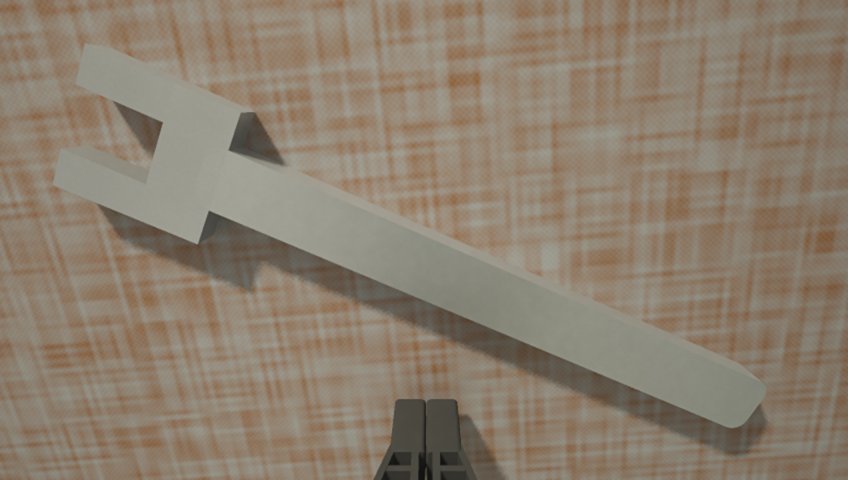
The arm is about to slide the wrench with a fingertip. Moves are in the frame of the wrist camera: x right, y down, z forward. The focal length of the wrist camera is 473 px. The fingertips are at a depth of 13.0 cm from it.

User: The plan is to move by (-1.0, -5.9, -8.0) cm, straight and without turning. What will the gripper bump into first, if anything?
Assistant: Nothing
